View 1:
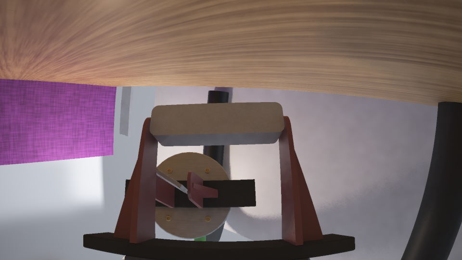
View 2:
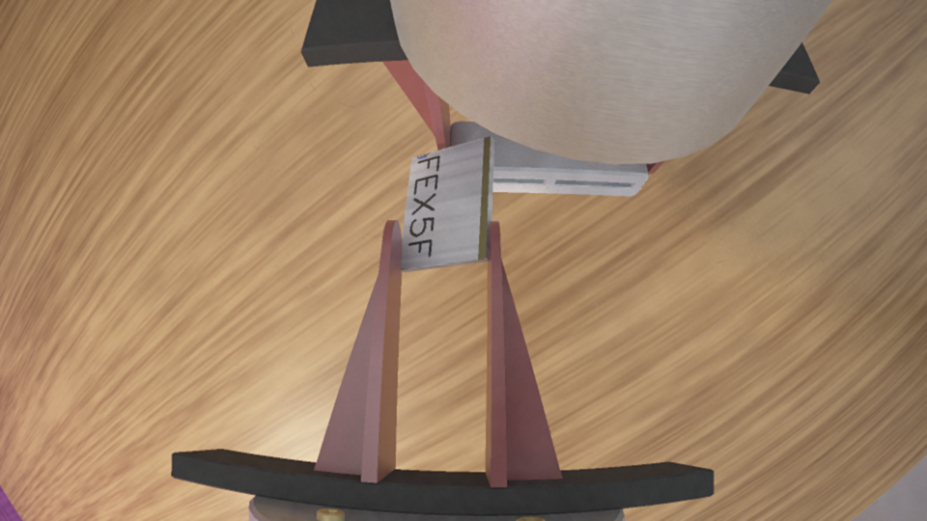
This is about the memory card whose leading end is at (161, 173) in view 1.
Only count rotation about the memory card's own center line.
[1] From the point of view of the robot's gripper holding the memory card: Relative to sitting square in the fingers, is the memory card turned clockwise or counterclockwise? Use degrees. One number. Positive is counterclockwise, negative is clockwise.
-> 30

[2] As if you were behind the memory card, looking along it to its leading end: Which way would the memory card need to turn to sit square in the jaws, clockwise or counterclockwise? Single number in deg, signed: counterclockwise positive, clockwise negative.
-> -30

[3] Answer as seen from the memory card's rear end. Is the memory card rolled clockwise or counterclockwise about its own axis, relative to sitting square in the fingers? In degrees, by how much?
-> Counterclockwise, 30 degrees

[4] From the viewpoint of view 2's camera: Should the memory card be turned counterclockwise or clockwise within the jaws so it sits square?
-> Clockwise

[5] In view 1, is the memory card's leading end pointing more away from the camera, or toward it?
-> Toward
